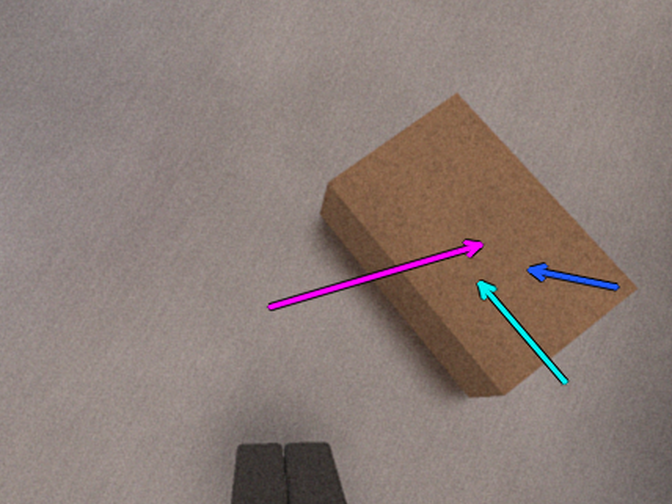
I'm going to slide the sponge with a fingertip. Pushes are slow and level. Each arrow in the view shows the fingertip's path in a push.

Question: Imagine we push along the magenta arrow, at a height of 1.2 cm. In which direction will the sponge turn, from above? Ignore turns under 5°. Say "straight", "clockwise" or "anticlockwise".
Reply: straight
